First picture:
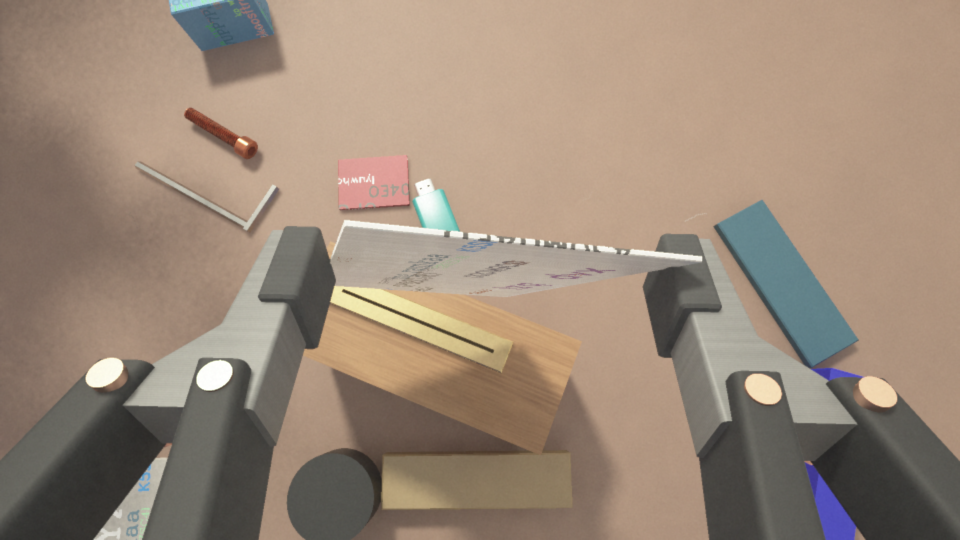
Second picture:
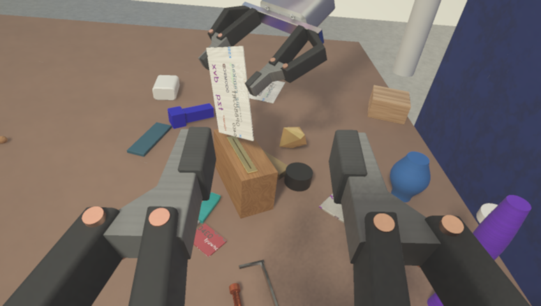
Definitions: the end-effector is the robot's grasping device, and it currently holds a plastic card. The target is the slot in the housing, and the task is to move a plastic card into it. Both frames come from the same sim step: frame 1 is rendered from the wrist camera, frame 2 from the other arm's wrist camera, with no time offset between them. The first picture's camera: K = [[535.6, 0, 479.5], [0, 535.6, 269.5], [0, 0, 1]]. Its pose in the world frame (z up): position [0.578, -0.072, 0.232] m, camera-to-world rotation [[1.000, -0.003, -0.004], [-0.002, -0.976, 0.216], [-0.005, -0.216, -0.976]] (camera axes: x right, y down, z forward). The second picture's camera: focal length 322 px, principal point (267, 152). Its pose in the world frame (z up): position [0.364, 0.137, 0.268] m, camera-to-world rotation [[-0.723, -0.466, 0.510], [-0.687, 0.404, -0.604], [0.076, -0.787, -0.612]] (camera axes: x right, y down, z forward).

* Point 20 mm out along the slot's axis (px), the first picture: (408, 312)
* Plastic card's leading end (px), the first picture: (418, 290)
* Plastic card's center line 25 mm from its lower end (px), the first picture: (438, 282)
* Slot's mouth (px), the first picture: (416, 320)
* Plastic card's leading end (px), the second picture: (235, 136)
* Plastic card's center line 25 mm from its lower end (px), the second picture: (232, 112)
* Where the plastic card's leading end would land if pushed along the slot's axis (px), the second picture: (235, 153)

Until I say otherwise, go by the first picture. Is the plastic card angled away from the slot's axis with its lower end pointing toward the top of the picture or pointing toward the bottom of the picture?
Up

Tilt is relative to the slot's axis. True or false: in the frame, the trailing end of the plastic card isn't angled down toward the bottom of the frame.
False

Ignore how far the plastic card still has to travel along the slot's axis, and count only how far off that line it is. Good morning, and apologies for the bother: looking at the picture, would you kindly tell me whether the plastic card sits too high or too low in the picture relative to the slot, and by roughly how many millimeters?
Too high, by 6.1 mm

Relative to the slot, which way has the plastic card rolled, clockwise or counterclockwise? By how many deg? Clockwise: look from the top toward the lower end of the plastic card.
21° counterclockwise

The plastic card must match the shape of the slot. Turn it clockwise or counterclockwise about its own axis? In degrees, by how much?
21° clockwise
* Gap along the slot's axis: 22.3 mm
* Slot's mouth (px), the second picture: (241, 152)
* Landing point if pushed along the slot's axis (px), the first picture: (425, 302)

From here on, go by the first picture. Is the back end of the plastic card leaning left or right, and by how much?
Right, 18°

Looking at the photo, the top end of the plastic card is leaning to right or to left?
right
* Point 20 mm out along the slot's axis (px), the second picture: (241, 137)

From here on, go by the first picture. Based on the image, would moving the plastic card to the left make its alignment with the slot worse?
No

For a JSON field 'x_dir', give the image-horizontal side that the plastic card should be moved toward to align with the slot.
left

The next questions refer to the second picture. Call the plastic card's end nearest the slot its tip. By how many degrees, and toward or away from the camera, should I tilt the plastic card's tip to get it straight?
17 degrees, away from the camera.

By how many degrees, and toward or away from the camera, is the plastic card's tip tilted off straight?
17 degrees, toward the camera.
